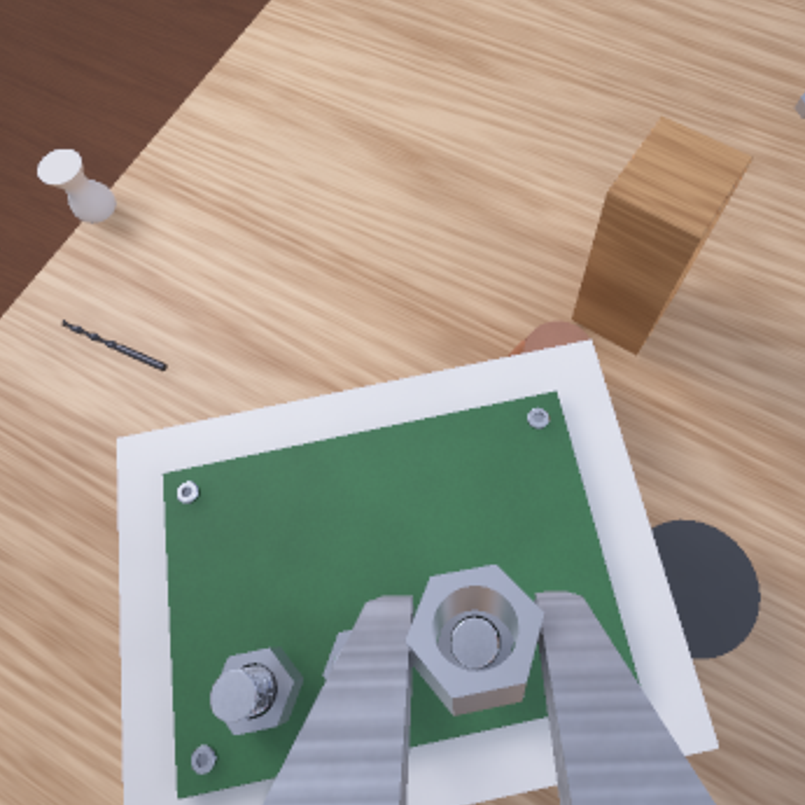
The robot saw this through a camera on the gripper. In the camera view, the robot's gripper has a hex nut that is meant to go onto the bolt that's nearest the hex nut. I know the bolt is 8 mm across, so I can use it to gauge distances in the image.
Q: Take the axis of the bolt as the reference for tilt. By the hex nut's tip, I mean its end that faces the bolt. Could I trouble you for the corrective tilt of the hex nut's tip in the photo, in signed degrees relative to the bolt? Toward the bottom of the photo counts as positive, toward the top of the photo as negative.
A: -21°
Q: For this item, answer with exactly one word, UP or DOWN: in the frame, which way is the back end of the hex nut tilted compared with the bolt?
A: UP
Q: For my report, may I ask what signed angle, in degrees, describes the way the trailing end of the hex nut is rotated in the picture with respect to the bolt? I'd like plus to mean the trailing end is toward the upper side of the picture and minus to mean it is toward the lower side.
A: +21°
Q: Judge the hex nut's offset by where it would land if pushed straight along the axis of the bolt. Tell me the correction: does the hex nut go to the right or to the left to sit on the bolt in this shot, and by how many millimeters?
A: To the left, 0.6 millimeters
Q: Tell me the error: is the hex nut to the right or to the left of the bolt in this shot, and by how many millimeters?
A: To the right, 0.6 millimeters
